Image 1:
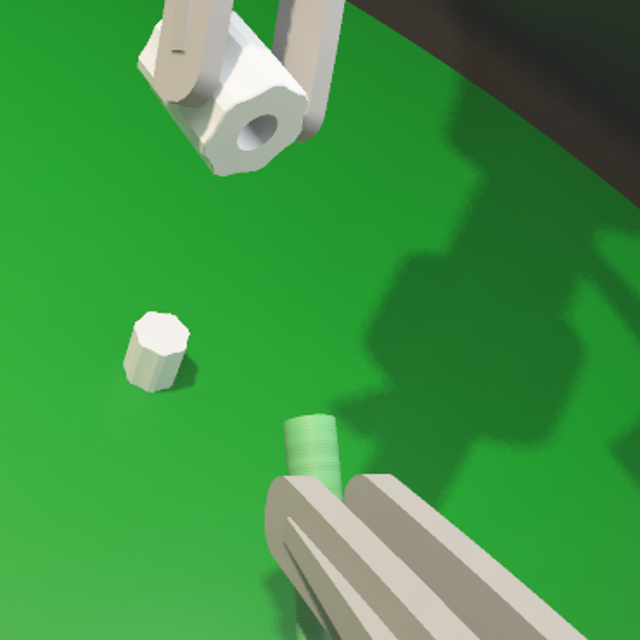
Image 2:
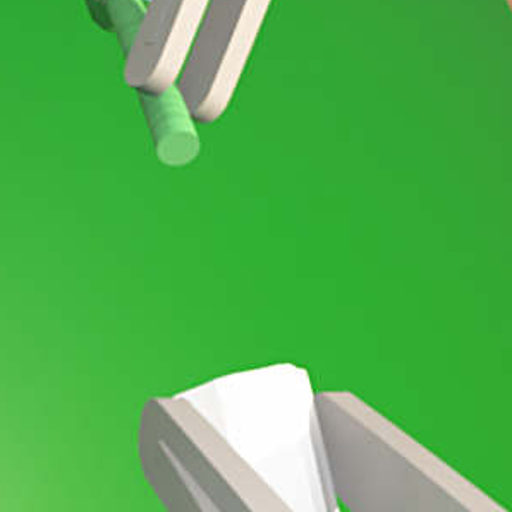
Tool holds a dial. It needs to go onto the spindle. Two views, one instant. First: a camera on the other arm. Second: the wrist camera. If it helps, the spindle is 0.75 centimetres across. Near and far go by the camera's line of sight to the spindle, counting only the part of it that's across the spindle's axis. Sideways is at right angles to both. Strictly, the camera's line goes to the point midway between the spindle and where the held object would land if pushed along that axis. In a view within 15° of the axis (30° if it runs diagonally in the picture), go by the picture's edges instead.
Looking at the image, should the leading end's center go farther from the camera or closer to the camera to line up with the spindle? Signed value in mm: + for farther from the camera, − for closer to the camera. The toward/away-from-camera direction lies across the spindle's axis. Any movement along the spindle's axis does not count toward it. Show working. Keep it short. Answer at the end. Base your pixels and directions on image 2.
Image 2: leading end at (233,388), spindle at (178,148)
Image 1: leading end at (257,132), spindle at (309,421)
Let g be the gap along the axis, d the offset away from image 2's camera, and s the offset to the right in image 2
s ≈ -2.7 mm
In image 2 it looks 33.1 mm out along the axis: 0.66 g + 0.75 d + 0.01 s = 33.1
In image 1 it looks 46.0 mm out along the axis: 0.98 g - 0.04 d + 0.22 s = 46.0
Solving: g = 47.6 mm, d = 2.2 mm
So: -2.2
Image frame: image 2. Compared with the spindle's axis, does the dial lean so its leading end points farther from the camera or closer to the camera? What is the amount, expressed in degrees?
24° closer
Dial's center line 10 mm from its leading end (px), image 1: (225,92)
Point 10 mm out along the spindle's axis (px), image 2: (192,187)
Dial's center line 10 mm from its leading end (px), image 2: (250,460)
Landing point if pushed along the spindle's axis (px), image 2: (166,161)
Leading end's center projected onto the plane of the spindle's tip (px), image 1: (299,427)
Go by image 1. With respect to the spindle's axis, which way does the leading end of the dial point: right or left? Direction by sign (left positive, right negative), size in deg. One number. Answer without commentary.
-23
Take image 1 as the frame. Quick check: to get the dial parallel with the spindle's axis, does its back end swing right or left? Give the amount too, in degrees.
23° right
